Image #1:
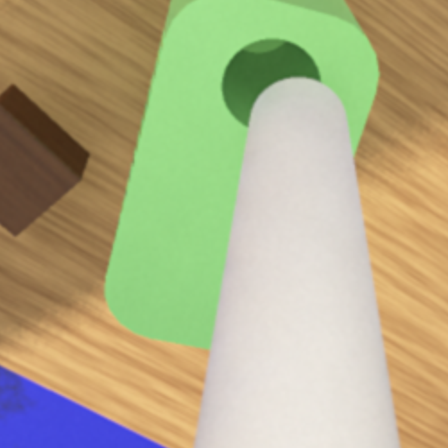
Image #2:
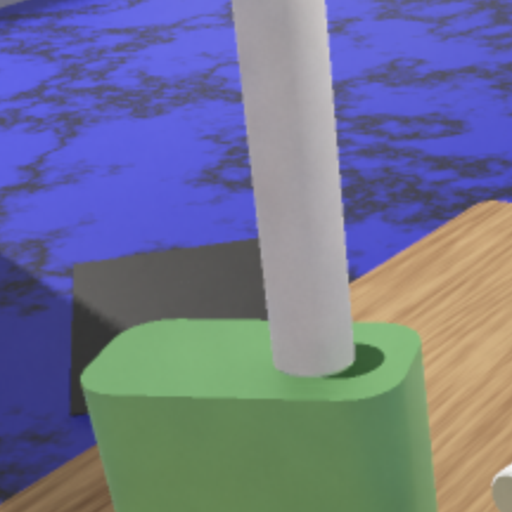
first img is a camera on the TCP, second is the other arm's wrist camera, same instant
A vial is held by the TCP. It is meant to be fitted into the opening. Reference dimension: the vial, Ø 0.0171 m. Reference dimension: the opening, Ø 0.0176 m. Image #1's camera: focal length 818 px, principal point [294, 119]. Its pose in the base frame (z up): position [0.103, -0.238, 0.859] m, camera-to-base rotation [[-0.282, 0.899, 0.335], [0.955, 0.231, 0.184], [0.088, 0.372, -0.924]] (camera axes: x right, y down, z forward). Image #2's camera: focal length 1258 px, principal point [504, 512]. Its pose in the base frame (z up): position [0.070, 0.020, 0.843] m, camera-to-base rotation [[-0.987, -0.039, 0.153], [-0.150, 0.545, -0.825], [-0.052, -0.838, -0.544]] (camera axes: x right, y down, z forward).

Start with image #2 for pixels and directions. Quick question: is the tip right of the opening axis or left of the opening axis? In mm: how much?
6.3 mm left
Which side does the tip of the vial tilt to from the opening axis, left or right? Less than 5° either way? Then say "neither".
neither
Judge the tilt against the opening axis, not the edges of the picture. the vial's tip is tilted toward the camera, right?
yes
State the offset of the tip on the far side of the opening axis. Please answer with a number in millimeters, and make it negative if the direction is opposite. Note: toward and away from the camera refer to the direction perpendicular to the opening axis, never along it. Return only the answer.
-4.3
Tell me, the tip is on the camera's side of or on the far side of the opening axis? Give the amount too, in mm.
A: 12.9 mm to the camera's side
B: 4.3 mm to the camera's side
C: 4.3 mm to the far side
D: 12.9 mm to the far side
B
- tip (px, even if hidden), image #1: [298, 122]
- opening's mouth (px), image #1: [271, 86]
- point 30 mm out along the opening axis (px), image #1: [284, 157]
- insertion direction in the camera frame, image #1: [-0.09, -0.37, 0.92]
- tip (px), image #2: [314, 364]
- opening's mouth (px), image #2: [344, 360]
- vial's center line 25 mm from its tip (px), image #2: [303, 249]
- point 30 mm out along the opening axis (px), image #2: [326, 227]
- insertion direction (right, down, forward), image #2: [0.05, 0.84, 0.54]
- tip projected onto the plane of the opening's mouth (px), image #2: [316, 372]
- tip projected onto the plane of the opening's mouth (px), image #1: [297, 118]
